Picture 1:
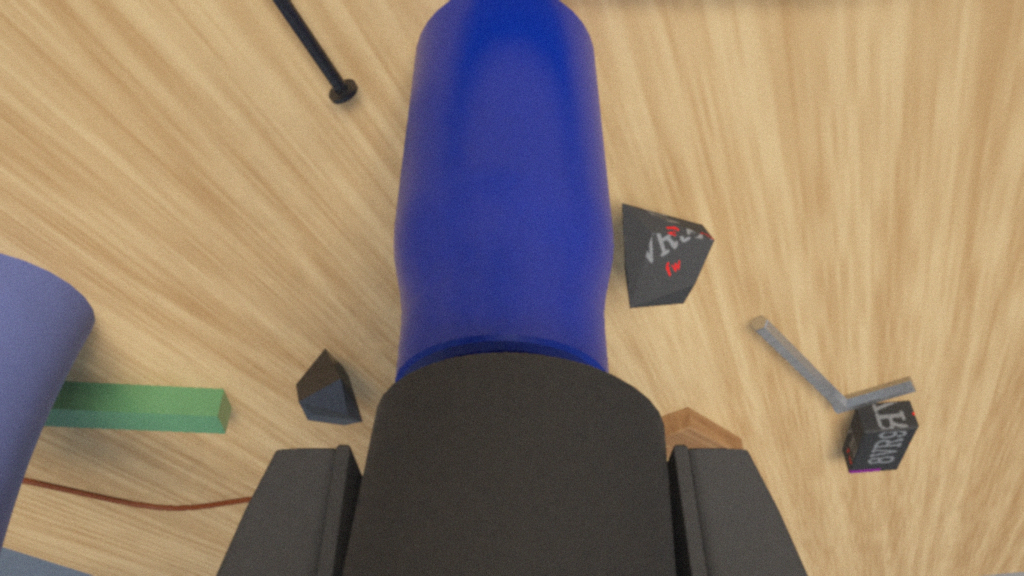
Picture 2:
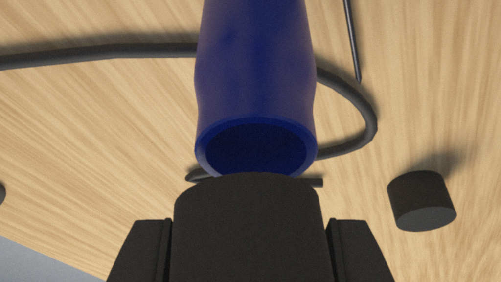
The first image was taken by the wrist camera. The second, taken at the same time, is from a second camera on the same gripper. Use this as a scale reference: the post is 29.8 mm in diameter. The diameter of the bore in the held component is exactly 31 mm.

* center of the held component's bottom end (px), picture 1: (519, 432)
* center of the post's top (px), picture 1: (502, 395)
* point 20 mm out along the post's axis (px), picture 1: (501, 541)
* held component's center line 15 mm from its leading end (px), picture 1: (511, 555)
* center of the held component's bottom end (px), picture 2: (246, 207)
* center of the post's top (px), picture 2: (256, 156)
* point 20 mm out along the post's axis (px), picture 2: (256, 234)
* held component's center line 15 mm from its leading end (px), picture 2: (250, 270)
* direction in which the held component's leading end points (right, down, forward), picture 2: [-0.06, -0.82, 0.56]
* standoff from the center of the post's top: 9 mm
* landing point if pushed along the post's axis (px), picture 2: (247, 174)
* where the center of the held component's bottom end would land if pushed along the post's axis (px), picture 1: (518, 365)
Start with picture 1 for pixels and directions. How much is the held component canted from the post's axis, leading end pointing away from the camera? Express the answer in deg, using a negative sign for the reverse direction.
+3
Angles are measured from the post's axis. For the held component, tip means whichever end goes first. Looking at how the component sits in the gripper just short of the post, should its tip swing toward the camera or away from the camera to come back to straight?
Its tip should swing 3° toward the camera.
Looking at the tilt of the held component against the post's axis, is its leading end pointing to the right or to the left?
right
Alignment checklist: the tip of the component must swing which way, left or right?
left
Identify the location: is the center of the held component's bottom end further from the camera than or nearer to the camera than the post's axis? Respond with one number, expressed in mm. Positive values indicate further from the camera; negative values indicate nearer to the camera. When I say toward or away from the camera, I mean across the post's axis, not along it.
-8
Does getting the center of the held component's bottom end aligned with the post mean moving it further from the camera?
yes
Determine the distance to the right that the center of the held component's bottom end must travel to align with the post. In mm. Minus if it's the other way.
-2
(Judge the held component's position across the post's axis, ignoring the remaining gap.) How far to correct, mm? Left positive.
2 mm
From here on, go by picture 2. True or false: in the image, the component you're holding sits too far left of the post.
True
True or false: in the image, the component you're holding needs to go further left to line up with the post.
False
